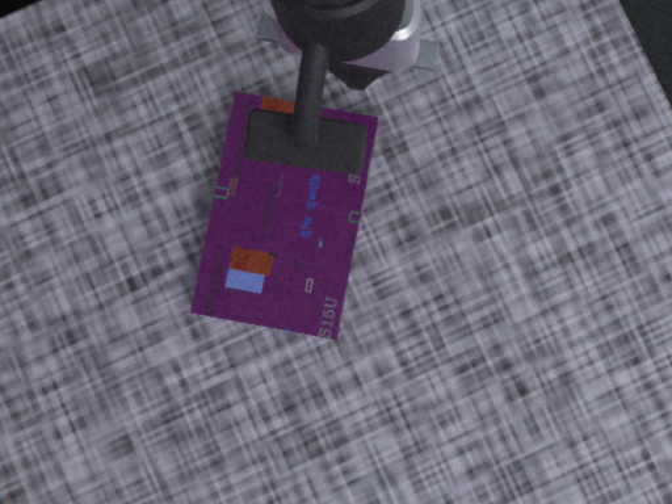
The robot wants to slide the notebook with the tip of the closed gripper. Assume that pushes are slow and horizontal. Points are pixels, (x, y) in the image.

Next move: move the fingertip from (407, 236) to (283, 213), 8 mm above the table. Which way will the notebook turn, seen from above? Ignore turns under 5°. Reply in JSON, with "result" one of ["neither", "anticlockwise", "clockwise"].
{"result": "neither"}
